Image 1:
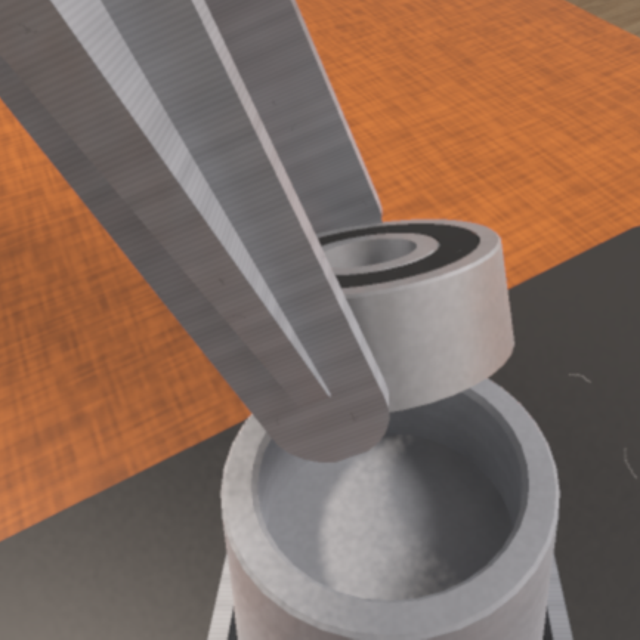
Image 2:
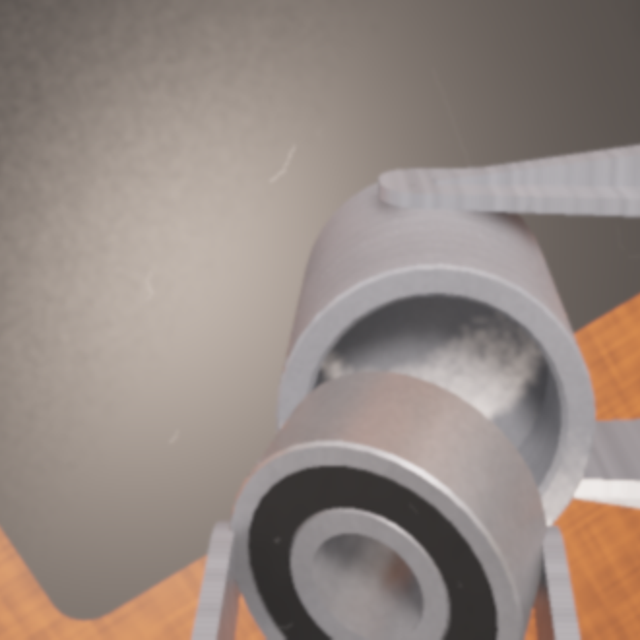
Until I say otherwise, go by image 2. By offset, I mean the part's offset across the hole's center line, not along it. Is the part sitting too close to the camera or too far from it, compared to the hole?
Too far
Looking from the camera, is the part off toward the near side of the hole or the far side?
Far side
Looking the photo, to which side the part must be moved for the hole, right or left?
Right
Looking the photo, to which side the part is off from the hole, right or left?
Left
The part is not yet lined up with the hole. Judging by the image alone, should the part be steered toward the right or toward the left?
Toward the right
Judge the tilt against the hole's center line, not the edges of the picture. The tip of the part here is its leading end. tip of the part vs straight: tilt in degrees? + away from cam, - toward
-6°
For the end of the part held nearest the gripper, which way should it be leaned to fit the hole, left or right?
right
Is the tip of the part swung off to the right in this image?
Yes.
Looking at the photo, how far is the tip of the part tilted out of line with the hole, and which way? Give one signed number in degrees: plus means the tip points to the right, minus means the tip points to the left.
20°
